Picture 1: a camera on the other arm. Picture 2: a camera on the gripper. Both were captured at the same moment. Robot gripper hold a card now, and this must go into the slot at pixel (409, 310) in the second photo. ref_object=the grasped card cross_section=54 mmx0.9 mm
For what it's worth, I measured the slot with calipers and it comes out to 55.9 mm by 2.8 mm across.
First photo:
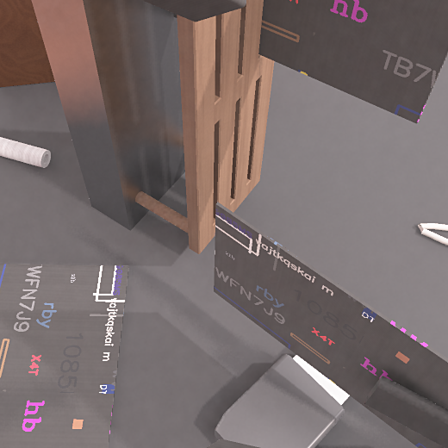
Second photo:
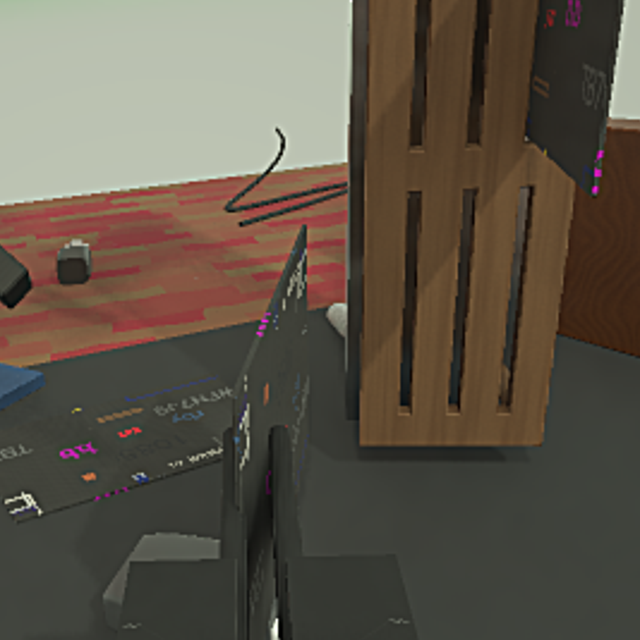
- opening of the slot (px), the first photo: (216, 178)
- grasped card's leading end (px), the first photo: (215, 251)
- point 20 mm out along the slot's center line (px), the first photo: (265, 205)
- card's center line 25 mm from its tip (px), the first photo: (279, 298)
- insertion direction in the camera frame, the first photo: [-0.82, -0.46, 0.35]
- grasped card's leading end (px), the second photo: (305, 340)
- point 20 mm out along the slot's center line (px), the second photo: (416, 341)
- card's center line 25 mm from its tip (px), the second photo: (292, 386)
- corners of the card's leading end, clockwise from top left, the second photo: (302, 230), (306, 230), (308, 438), (304, 438)
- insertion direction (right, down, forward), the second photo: [0.15, -0.48, 0.87]
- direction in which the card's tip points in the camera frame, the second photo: [0.24, -0.48, 0.85]
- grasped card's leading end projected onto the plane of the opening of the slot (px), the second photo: (307, 315)
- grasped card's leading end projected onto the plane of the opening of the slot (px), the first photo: (174, 227)
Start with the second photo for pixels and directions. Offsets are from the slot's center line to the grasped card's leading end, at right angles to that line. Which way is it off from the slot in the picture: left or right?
Left
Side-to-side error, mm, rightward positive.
-24.2 mm
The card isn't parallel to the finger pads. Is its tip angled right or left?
right
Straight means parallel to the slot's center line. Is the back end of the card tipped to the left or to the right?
left
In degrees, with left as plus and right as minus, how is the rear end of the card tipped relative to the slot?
+5.1°
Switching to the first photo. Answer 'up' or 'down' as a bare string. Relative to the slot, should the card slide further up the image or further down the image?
up
